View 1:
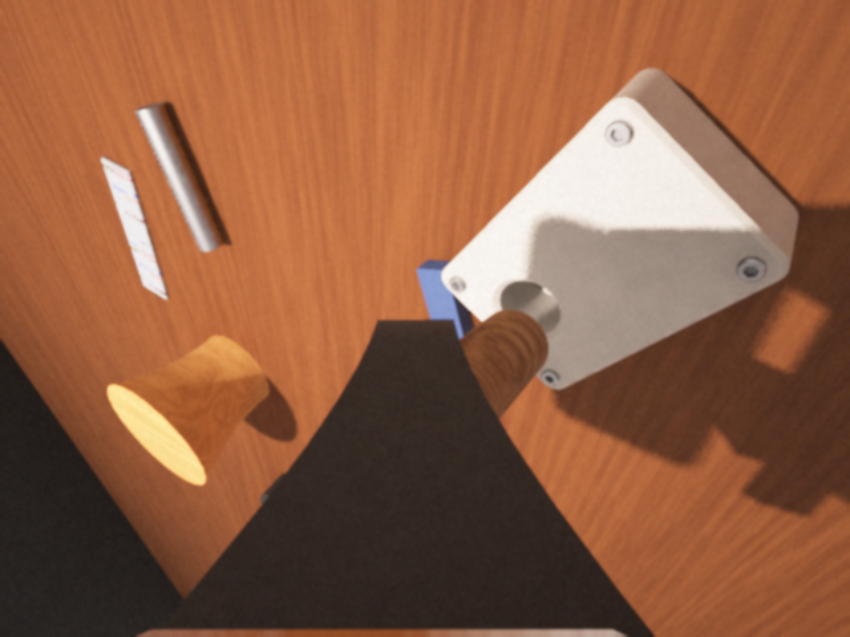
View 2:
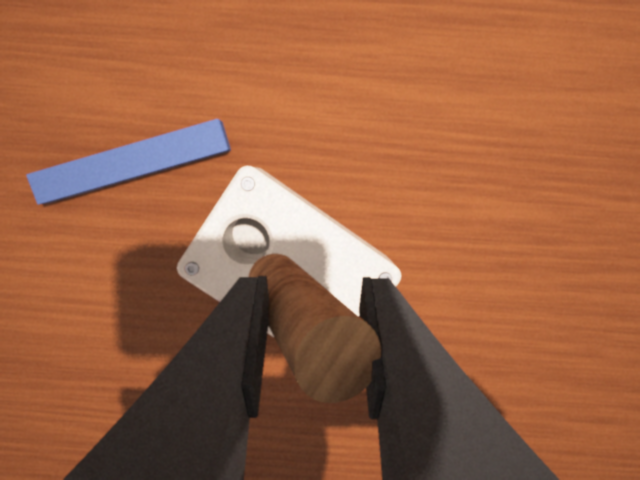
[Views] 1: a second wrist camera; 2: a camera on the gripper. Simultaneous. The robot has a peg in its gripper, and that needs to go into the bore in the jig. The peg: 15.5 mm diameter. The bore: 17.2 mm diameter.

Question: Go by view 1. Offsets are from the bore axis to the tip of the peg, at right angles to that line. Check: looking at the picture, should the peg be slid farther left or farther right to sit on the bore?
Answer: Farther left
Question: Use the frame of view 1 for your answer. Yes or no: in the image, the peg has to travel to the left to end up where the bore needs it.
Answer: Yes
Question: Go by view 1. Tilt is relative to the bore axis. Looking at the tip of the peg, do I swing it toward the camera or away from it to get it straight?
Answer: Toward
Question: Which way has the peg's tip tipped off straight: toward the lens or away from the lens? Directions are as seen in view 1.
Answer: Away from the lens, by 16.2°.
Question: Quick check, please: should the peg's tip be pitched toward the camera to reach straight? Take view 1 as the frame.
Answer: Yes
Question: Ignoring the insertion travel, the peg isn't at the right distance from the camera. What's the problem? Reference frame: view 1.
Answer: It's too close to the camera.
